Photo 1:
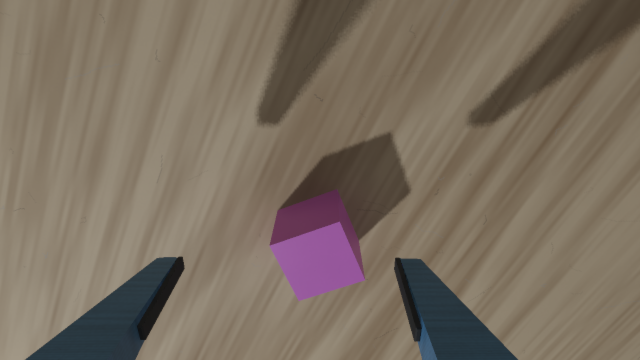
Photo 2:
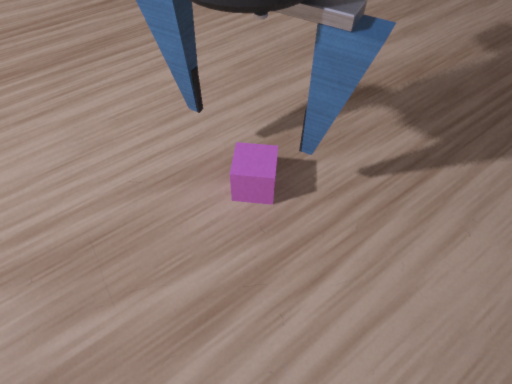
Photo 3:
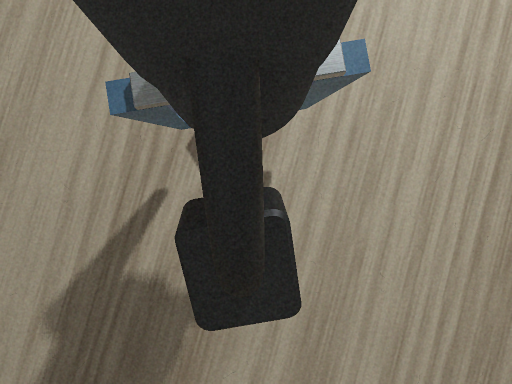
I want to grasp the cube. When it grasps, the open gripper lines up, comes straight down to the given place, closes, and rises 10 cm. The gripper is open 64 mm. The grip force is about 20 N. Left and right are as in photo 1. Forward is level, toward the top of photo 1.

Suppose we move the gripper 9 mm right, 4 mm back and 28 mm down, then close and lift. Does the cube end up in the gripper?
Yes.

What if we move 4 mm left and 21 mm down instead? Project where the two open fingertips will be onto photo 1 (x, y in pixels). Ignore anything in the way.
(192, 227) and (372, 227)

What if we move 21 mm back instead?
(193, 314) and (389, 315)

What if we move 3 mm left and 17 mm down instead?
(190, 233) and (376, 233)
